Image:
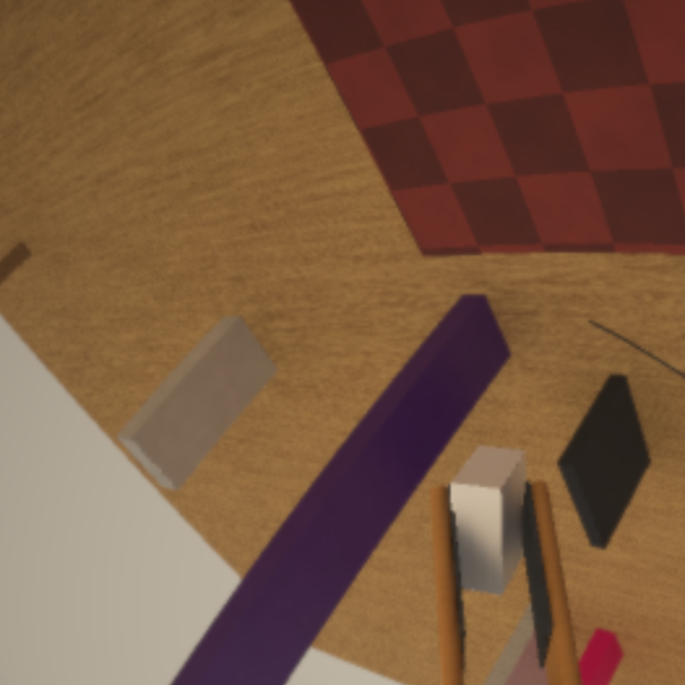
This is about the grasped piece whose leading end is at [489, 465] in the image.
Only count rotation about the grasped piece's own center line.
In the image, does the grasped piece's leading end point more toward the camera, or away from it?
Toward
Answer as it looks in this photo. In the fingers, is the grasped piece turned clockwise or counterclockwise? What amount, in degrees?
23 deg clockwise
